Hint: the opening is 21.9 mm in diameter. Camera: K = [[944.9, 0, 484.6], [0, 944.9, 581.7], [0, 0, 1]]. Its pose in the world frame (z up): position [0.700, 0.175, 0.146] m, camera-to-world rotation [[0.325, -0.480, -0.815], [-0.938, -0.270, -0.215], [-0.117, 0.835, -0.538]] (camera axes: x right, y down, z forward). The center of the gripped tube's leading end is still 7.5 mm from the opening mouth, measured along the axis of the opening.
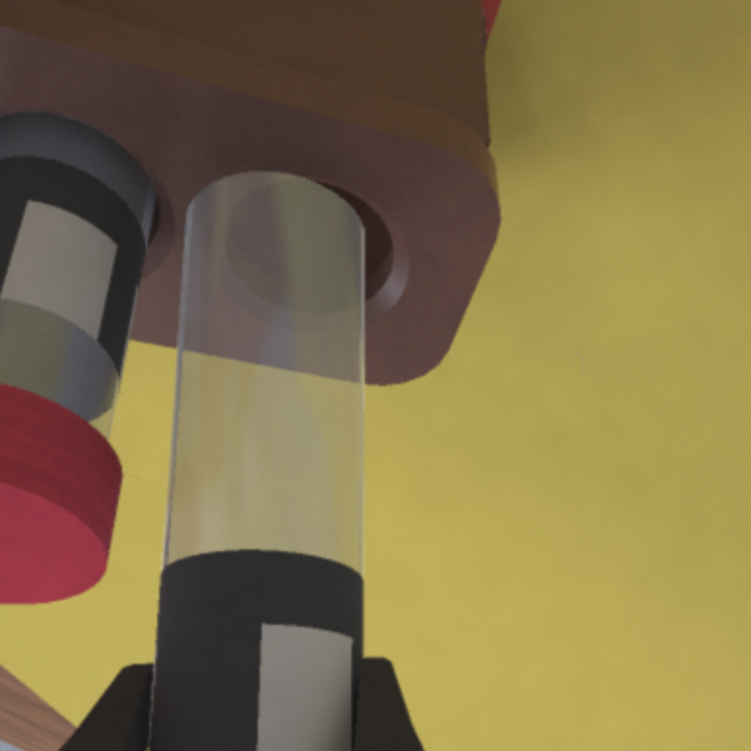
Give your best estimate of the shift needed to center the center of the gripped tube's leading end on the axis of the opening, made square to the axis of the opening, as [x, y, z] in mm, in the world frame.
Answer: [-10.9, -5.1, -0.9]
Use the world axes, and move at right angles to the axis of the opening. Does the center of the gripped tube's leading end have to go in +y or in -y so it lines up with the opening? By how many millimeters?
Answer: 5.1 mm -y
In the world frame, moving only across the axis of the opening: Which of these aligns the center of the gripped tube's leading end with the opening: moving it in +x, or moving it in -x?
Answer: -x
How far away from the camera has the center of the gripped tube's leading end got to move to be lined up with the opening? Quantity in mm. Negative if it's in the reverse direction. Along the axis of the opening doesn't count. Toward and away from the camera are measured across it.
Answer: 11.4
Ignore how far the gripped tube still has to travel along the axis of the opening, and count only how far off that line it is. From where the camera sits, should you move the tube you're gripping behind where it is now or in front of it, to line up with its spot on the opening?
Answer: Behind
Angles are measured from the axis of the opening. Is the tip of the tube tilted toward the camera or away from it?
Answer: toward
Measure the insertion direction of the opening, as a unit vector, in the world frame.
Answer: [0.00, 0.17, -0.99]
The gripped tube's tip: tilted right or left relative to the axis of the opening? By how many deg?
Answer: 2 degrees left
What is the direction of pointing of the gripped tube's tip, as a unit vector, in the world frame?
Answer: [0.21, 0.23, -0.95]
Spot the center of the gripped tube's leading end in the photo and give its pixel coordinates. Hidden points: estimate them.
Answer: (277, 226)
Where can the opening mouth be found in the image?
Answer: (309, 262)
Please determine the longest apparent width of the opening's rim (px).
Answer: 173
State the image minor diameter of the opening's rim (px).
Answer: 130
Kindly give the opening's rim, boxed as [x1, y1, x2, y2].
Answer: [222, 191, 393, 323]
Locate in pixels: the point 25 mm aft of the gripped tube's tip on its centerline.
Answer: (270, 424)
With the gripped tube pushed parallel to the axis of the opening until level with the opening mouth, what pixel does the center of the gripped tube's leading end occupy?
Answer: (281, 183)
